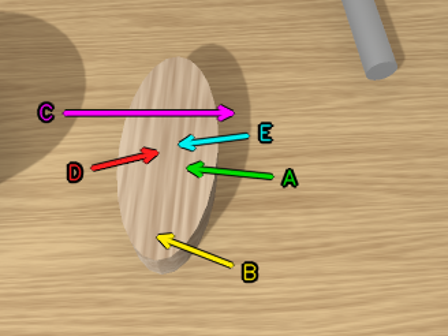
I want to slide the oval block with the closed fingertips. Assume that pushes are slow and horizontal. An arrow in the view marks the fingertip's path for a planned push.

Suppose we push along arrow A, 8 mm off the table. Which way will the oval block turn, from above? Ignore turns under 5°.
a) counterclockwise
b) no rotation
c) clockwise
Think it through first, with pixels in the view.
The push goes from [271, 176] to [189, 168].
In the view, it goes mostly left.
The center of mass is at [170, 160]. Projected to the push's height, it's at [171, 165].
The push's line passes through the center of mass.
Pushing left, through the center of mass, slides it with almost no turn.
Answer: b
